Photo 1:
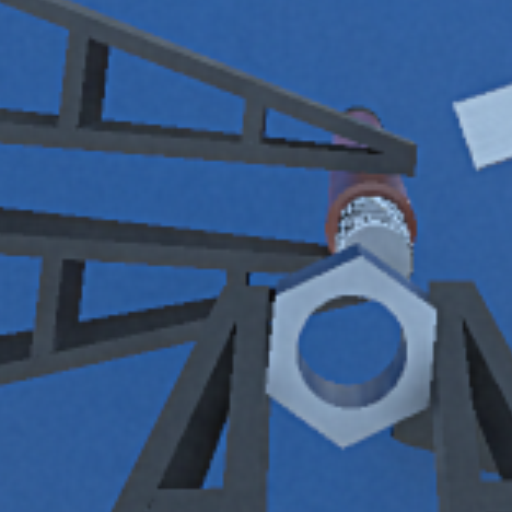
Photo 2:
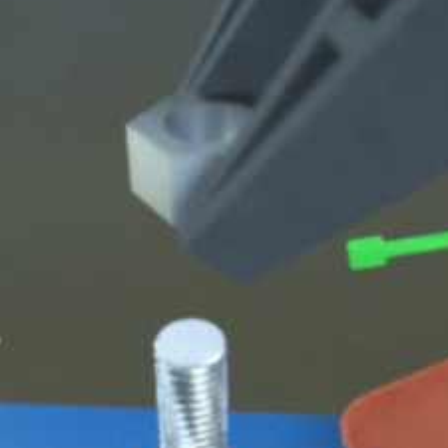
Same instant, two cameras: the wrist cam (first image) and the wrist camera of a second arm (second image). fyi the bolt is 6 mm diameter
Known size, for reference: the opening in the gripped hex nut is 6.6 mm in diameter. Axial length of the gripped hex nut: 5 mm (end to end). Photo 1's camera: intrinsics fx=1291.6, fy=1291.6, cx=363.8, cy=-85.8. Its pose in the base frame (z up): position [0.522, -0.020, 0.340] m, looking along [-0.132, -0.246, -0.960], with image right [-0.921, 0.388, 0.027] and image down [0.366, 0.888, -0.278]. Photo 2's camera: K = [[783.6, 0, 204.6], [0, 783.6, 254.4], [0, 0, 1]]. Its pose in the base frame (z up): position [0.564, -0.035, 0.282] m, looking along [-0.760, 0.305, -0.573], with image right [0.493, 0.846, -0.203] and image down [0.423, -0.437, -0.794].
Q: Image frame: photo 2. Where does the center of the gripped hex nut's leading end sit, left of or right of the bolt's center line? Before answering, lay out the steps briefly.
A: Leading end at x=213, y=191, bolt at x=190, y=341
Gap along the axis ≈ 15.1 mm
Pushed straight on, it lands at x=214, y=356
Its miss has a component of 23.5 px right
Scale that way ≈ 12.46 px/mm
Offset = 23.5 / 12.46 = 1.9 mm
Final answer: Right
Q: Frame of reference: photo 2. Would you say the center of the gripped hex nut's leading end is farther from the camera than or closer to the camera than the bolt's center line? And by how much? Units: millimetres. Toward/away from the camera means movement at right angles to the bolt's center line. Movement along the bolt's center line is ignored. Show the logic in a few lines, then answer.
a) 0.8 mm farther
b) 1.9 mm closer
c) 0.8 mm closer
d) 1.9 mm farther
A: Leading end at x=213, y=191, bolt at x=190, y=341
Gap along the axis ≈ 15.1 mm
Pushed straight on, it lands at x=214, y=356
Its miss has a component of 15.6 px closer to the camera
Scale that way ≈ 8.38 px/mm
Offset = 15.6 / 8.38 = 1.9 mm
Final answer: b
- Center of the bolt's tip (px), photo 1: x=375, y=261
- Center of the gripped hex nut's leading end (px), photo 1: x=348, y=331
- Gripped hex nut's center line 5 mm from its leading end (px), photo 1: x=351, y=351
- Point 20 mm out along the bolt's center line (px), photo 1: x=383, y=322
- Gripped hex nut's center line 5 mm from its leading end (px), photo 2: x=212, y=123
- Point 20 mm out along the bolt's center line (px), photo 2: x=184, y=114
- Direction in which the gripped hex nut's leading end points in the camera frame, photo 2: [0.02, 0.84, 0.55]
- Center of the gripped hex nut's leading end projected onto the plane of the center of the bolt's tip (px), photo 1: x=347, y=284
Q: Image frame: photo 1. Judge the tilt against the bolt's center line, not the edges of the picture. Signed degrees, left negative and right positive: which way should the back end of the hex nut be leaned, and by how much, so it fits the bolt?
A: -2°
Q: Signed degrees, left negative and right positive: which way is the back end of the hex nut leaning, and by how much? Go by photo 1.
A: +2°
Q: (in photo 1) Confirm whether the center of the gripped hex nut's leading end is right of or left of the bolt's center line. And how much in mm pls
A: Left, 2.1 mm
